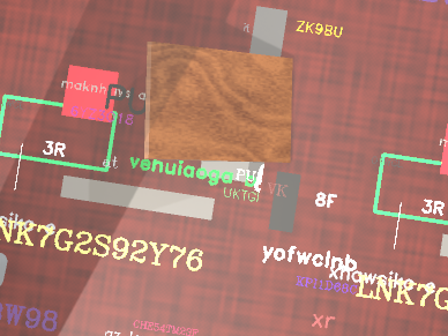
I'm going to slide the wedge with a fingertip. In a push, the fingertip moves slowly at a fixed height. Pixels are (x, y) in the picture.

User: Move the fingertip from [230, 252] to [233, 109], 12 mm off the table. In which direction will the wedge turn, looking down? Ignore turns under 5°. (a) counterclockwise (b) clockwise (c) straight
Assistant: a
